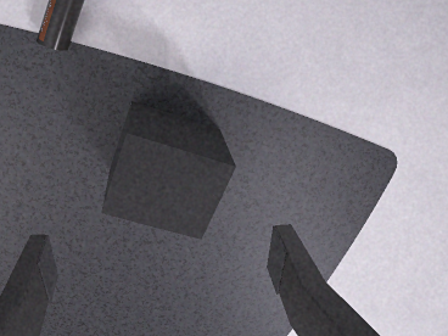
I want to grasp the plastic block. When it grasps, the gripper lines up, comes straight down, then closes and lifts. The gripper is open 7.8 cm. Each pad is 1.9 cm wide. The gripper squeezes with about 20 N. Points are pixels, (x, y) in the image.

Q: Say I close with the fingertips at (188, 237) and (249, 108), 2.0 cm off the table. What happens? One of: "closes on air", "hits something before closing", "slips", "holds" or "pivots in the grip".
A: holds
